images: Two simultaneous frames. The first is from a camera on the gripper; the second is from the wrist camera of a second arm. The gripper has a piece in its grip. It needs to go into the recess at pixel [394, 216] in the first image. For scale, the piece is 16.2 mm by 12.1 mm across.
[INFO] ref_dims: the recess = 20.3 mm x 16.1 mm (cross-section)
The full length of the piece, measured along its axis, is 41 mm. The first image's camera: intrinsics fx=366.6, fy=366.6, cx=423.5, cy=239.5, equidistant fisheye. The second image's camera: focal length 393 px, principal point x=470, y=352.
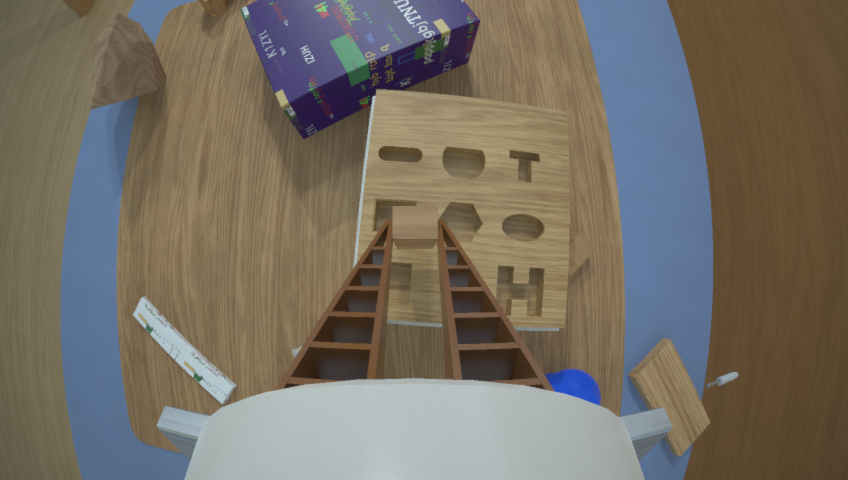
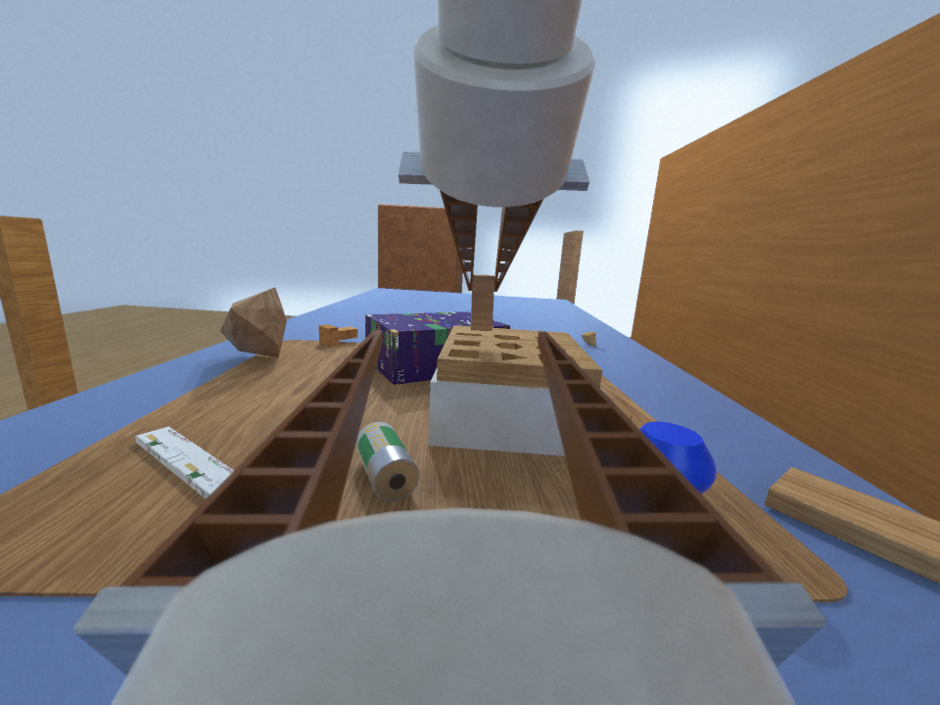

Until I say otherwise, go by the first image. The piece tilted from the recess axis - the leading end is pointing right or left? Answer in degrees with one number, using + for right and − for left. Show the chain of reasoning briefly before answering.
Leading end at x=415, y=236
30 mm back along its center line: x=415, y=226
If it were straight, that would be at x=416, y=226
The difference has a component of 1.8 px left
At about 2.61 px/mm, that's 1.8 / 2.61 = 0.7 mm
Its upper end leans asin(0.7 / 30) = 1° that way, so its leading end points right
So: 1

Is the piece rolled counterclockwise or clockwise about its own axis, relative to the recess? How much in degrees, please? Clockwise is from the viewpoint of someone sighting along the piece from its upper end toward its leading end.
4° counterclockwise

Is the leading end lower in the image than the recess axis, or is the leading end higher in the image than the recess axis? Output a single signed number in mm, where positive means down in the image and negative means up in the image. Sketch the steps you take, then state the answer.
Leading end at x=415, y=236, recess at x=394, y=216
Gap along the axis ≈ 14.2 mm
Pushed straight in, it lands at x=414, y=239
Its miss has a component of 22.6 px down in the image
Scale that way ≈ 1.96 px/mm
Offset = 22.6 / 1.96 = 11.5 mm
So: 11.5
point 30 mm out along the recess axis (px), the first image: x=392, y=204
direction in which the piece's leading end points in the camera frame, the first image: [-0.03, 0.11, 0.99]
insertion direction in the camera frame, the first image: [-0.05, 0.11, 0.99]
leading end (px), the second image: x=481, y=329
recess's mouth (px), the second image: x=466, y=343
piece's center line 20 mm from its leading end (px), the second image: x=482, y=303
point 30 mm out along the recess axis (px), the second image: x=469, y=306
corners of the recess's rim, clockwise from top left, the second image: x=455, y=340, x=479, y=341, x=479, y=346, x=453, y=344
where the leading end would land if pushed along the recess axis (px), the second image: x=480, y=347
